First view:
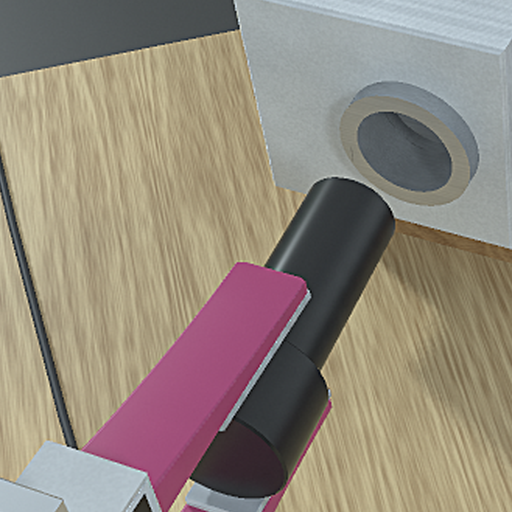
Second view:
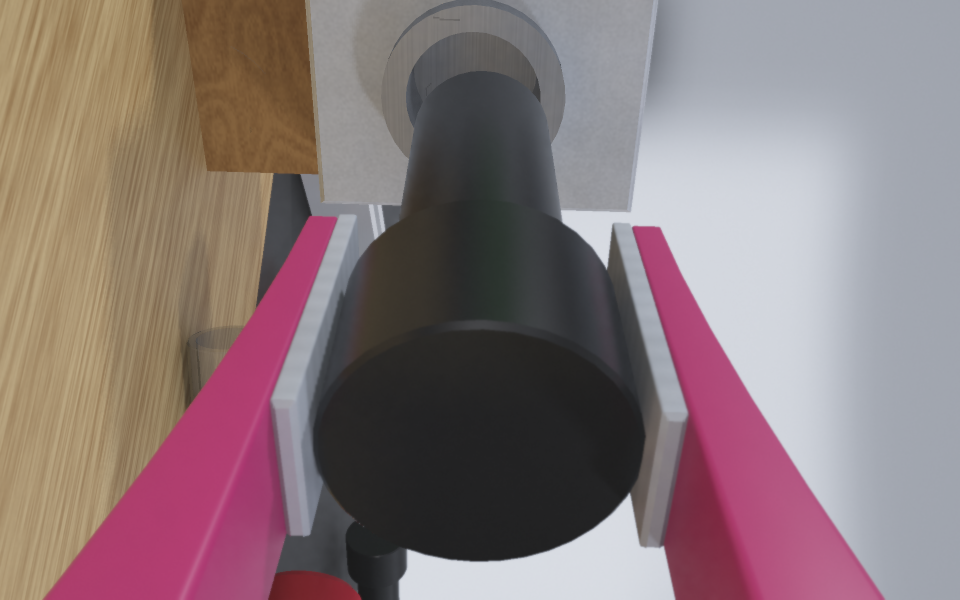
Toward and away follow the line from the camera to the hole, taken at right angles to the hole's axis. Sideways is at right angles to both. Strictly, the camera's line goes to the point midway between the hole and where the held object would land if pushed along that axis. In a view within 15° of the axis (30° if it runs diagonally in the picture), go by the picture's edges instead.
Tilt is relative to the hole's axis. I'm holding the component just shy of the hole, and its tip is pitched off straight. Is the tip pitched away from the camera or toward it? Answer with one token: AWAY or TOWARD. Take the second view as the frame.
TOWARD

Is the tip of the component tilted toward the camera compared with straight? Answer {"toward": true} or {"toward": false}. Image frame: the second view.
{"toward": true}

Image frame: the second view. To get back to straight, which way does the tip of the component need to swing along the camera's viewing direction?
Away from the camera

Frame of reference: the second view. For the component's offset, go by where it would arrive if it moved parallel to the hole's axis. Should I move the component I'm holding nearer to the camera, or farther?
I should move it farther.

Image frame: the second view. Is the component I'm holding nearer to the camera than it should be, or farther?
It's nearer than it should be.

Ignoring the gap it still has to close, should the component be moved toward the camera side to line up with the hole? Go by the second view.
No

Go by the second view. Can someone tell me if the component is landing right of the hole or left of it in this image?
It's landing right of it.

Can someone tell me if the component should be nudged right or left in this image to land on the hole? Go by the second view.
It should be nudged left.

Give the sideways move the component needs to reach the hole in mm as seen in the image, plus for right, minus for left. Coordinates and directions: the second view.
-1.6 mm
